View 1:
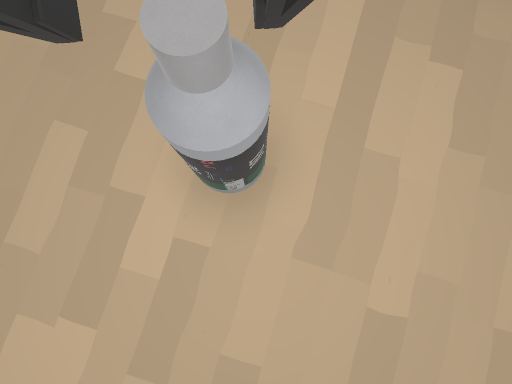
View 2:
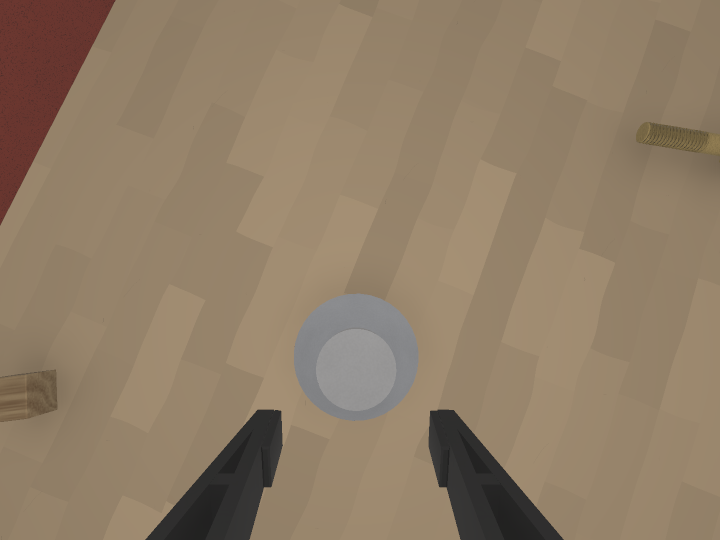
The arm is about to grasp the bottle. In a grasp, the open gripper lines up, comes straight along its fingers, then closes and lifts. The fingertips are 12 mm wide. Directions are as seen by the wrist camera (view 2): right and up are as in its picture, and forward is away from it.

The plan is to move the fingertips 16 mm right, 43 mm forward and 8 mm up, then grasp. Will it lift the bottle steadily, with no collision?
No

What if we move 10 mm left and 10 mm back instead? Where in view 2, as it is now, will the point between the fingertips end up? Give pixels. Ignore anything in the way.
(316, 441)

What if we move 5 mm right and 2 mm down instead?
(372, 432)

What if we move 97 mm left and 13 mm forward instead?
(57, 412)

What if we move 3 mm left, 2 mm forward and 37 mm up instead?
(346, 299)

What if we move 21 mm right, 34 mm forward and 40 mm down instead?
(411, 498)

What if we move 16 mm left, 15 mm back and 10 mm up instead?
(293, 411)

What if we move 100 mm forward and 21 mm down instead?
(357, 394)

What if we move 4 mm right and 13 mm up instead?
(368, 383)
